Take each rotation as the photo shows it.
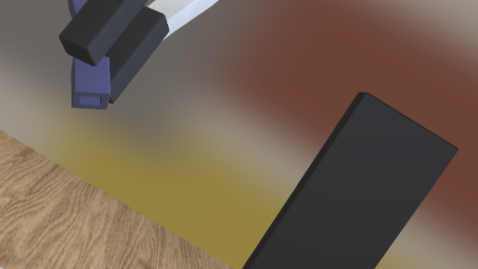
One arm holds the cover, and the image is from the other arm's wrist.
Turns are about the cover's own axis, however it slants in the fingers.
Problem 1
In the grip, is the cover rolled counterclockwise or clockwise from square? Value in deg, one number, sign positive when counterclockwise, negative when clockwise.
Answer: -23
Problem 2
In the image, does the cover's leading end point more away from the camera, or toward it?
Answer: toward
